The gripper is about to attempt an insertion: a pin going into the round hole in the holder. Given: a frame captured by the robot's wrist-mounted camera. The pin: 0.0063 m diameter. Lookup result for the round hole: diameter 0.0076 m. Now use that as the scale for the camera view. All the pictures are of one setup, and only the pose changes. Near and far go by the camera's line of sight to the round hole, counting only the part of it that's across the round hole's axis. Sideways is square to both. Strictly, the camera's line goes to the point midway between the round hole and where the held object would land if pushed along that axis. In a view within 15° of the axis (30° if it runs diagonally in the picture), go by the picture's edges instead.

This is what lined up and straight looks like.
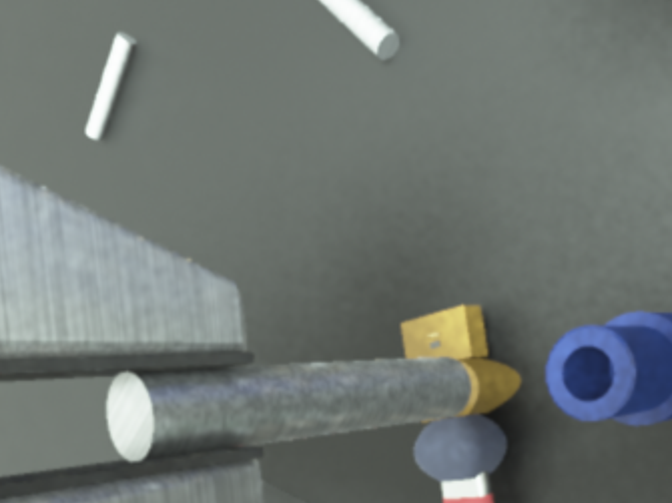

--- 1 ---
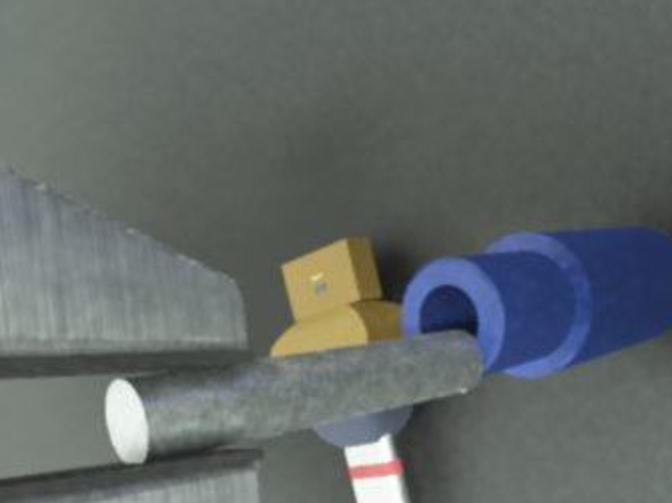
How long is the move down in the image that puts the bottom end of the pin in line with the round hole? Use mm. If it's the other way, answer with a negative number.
-4.2
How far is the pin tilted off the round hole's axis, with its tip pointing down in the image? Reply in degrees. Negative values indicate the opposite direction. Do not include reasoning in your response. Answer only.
2
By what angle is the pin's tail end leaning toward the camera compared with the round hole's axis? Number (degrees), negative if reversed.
-5
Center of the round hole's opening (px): x=447, y=321

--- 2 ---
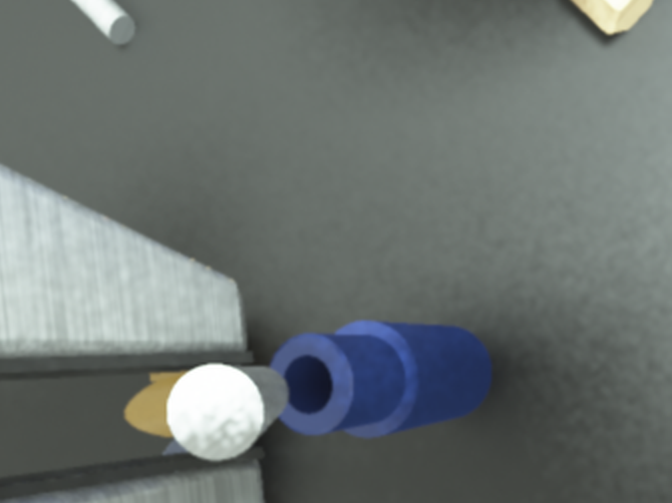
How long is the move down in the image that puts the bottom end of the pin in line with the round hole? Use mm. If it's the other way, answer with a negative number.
-0.6
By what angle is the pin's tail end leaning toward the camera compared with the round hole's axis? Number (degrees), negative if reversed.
32
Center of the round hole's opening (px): x=307, y=384

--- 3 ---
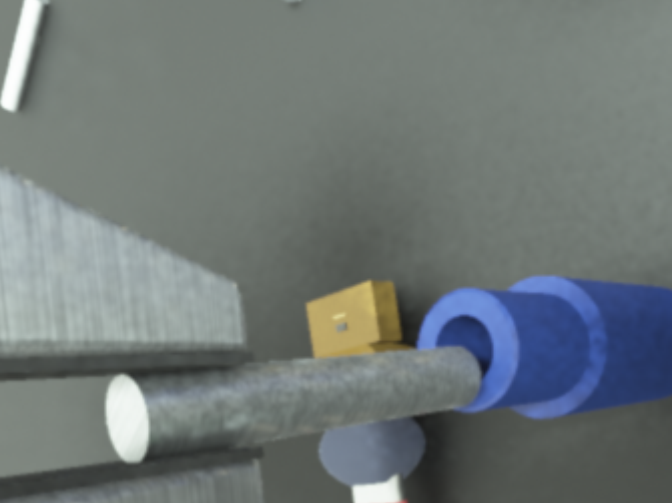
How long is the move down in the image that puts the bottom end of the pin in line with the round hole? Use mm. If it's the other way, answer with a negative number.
-2.7
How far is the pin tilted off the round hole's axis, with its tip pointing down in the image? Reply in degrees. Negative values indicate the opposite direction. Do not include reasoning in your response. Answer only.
-2
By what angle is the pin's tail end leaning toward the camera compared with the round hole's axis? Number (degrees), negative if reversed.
-3
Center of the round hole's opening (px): x=463, y=351

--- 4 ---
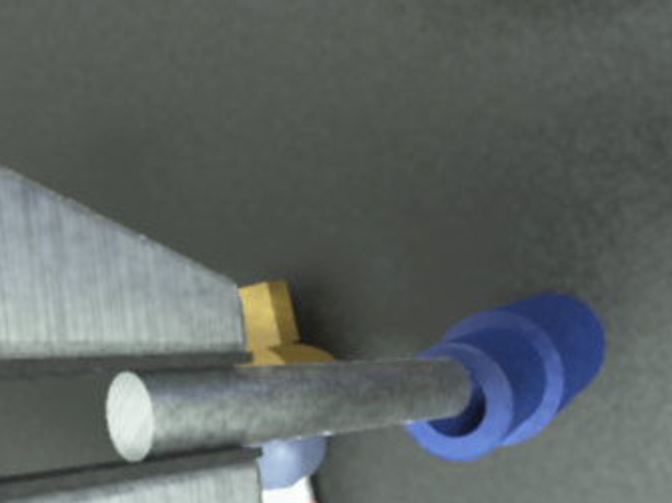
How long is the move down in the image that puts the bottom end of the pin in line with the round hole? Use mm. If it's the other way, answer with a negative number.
1.8
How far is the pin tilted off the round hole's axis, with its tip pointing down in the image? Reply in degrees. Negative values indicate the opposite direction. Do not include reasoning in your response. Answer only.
13
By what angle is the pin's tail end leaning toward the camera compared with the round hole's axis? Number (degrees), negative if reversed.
-12
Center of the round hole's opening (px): x=452, y=403

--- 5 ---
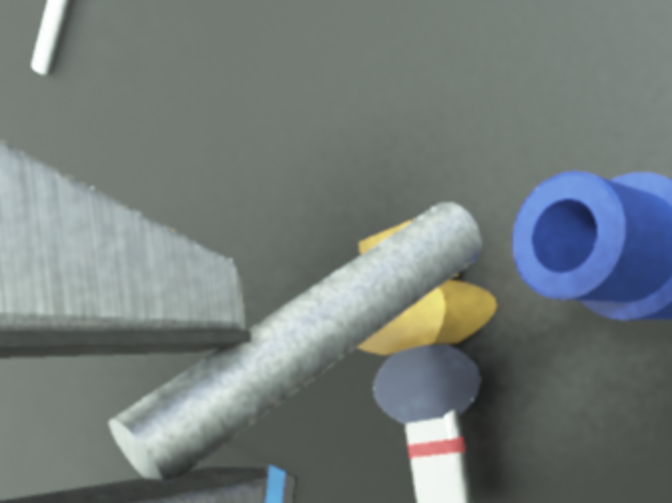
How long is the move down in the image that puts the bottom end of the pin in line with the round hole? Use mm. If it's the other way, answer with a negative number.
-1.4
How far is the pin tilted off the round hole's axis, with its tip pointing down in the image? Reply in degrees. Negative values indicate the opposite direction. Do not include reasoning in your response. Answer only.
-31
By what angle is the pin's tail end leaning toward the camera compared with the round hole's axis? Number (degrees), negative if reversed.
-2
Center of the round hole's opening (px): x=563, y=236
